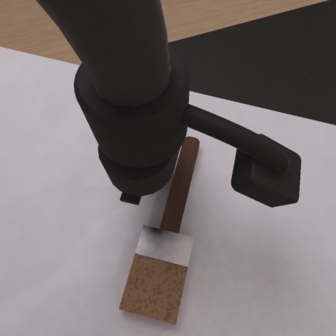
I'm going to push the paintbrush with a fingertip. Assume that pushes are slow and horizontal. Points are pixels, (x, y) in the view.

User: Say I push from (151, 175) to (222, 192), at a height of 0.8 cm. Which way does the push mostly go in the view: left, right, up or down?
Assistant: right

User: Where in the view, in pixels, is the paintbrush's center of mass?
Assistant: (168, 234)

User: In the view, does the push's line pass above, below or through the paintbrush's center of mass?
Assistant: Above it

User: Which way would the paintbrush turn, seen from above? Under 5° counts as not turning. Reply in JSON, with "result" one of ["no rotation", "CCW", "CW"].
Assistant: {"result": "CW"}
